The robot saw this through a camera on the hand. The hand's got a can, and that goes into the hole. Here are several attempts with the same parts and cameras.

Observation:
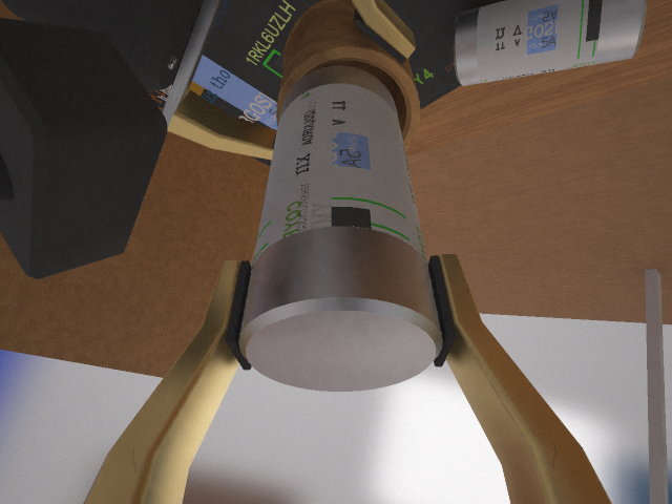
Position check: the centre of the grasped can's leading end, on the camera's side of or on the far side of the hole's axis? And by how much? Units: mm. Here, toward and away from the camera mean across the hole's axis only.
Camera's side, 1.3 mm
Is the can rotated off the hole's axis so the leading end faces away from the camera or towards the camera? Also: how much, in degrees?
Away, 0.7 degrees
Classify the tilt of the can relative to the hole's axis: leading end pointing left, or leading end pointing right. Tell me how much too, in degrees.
0.0 degrees
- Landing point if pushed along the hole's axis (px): [338, 120]
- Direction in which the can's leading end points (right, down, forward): [0.00, -0.77, 0.64]

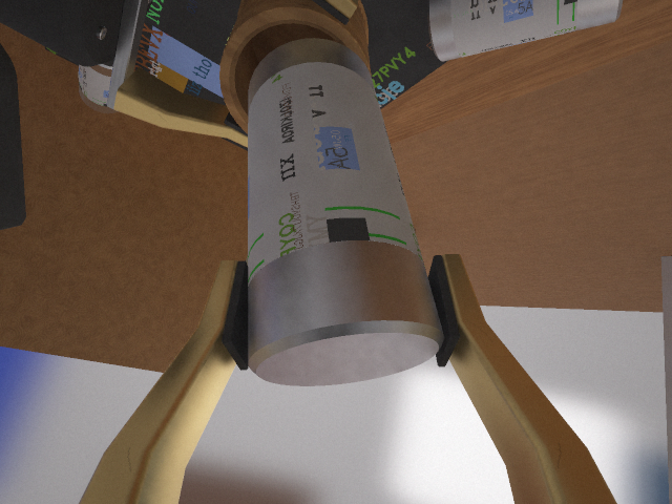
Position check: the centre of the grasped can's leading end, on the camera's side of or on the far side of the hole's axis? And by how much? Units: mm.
Camera's side, 2.0 mm
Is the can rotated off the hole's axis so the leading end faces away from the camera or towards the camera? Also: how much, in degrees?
Towards, 6.1 degrees
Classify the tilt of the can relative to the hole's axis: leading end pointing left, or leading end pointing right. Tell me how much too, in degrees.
Left, 8.1 degrees
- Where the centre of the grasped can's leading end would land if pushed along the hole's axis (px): [312, 91]
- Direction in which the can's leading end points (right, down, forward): [-0.12, -0.85, 0.51]

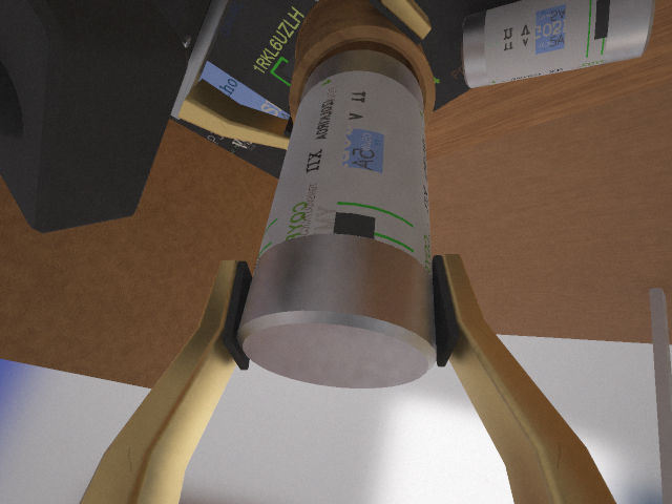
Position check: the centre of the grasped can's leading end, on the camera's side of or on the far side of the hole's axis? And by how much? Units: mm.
Camera's side, 2.6 mm
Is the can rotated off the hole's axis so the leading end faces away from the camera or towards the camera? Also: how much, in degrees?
Towards, 6.5 degrees
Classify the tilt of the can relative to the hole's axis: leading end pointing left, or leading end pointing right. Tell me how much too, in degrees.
Right, 6.7 degrees
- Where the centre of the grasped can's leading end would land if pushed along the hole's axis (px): [360, 101]
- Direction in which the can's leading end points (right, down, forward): [0.10, -0.82, 0.57]

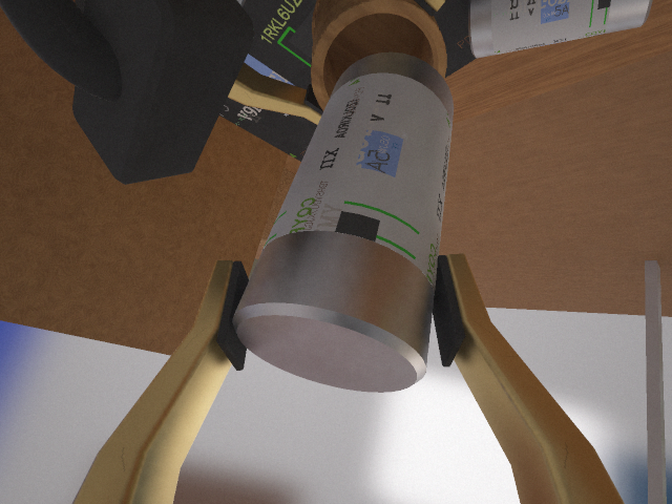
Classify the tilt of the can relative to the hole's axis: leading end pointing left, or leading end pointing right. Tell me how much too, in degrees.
Right, 14.5 degrees
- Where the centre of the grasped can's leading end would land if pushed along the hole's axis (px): [384, 76]
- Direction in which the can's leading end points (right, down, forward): [0.24, -0.80, 0.56]

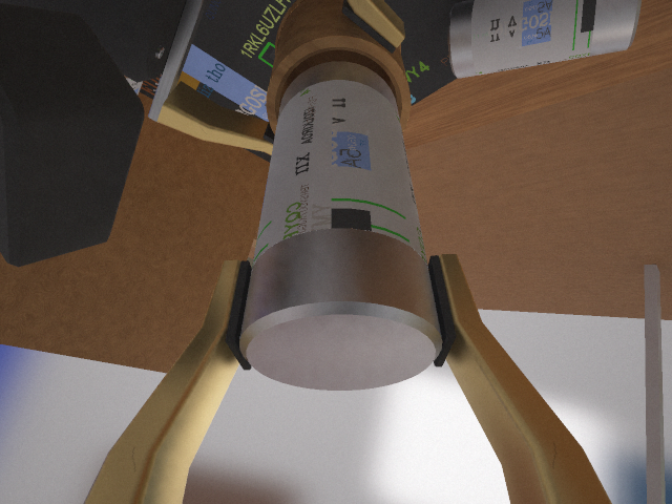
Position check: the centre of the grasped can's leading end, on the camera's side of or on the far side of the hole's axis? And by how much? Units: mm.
0.0 mm
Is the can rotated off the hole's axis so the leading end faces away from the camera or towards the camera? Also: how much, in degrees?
0.0 degrees
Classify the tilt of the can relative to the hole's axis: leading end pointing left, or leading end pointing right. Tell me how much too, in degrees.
0.0 degrees
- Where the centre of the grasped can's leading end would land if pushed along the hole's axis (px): [338, 113]
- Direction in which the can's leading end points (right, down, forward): [0.00, -0.78, 0.62]

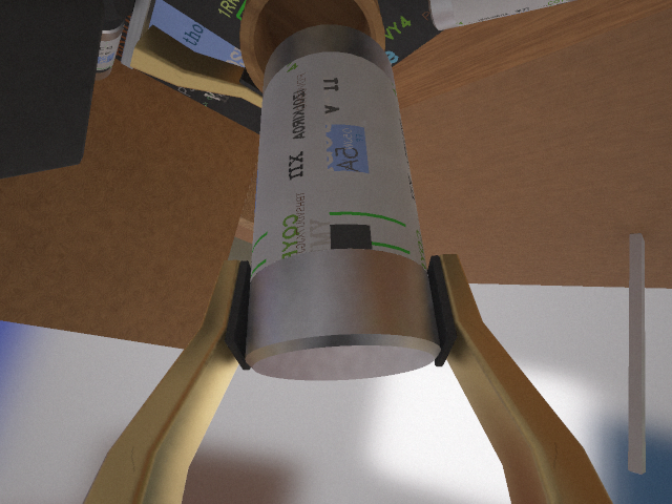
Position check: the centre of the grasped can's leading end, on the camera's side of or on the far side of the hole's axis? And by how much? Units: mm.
Camera's side, 0.3 mm
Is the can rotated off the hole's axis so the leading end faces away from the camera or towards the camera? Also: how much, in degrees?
Towards, 8.1 degrees
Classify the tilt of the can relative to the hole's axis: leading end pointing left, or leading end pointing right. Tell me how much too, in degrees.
Left, 0.6 degrees
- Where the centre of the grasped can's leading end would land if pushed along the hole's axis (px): [327, 51]
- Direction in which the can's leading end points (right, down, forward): [-0.04, -0.89, 0.46]

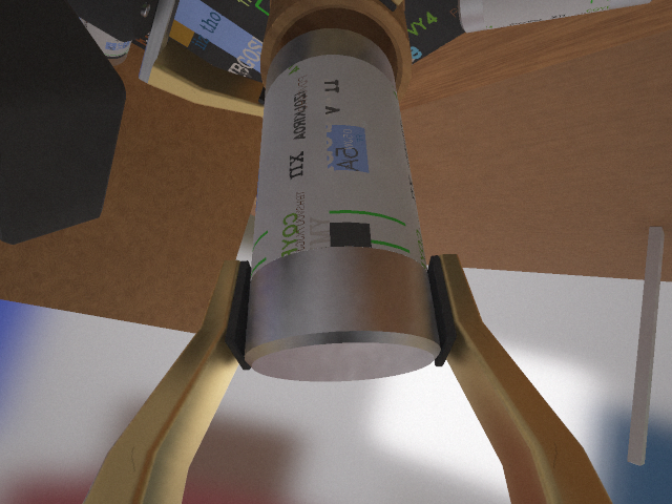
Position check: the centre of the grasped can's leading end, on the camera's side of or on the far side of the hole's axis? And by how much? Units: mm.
Camera's side, 1.9 mm
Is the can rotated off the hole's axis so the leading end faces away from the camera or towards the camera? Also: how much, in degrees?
Towards, 3.4 degrees
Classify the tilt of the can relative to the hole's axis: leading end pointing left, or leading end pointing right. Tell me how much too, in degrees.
Left, 3.0 degrees
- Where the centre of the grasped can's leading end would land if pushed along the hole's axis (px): [330, 72]
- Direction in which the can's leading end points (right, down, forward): [-0.04, -0.88, 0.48]

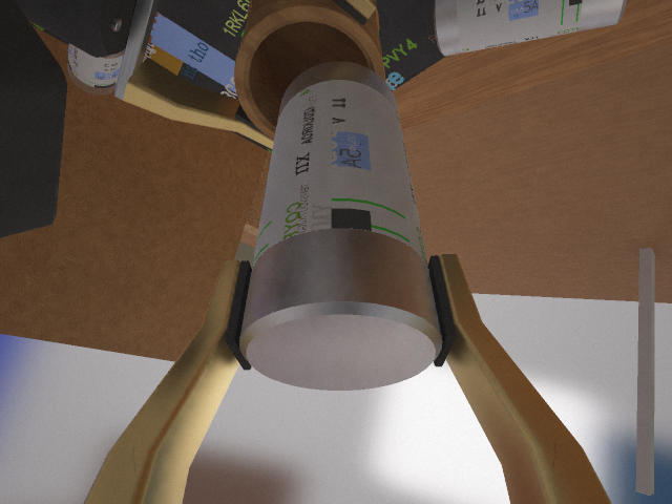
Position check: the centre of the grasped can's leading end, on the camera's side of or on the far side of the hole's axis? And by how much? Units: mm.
Far side, 9.4 mm
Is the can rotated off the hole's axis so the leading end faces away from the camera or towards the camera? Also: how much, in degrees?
Away, 2.2 degrees
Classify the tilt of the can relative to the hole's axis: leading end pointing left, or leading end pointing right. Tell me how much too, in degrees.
Right, 0.6 degrees
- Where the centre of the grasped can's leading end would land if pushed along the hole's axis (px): [338, 110]
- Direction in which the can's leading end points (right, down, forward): [0.00, -0.78, 0.62]
